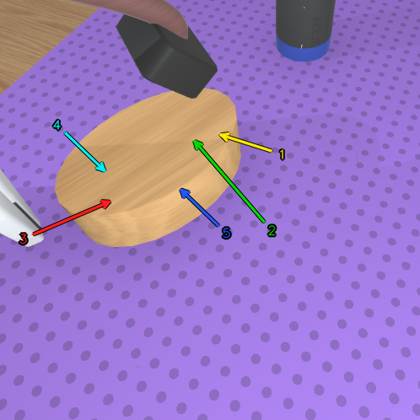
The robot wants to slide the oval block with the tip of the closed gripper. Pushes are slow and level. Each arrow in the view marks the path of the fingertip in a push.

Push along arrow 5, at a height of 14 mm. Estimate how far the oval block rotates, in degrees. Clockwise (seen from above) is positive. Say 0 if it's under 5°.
0
